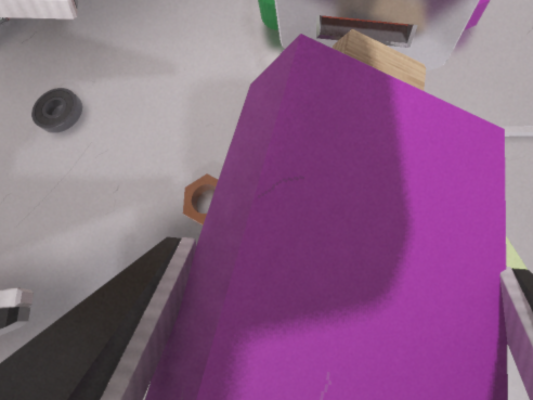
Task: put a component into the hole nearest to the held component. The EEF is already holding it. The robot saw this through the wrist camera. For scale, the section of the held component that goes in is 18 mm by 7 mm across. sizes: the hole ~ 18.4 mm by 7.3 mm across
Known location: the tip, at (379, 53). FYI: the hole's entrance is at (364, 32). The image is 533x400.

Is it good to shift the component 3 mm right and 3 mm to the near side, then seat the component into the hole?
No. That move goes the wrong way. Tilt the component's rear end 5.2° right, pivoting on its tip. Twist it 27.0° counterclockwise, as seen from its rear end. Move the component 3 mm left and 3 mm to the near side. Then guide it straight in.
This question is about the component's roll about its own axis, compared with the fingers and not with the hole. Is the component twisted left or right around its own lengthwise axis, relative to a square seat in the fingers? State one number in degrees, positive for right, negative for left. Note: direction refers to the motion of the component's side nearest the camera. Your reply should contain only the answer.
27.2
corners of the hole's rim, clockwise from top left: (319, 17), (413, 26), (407, 46), (319, 37)
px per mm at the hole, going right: 5.0
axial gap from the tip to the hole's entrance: 3 mm
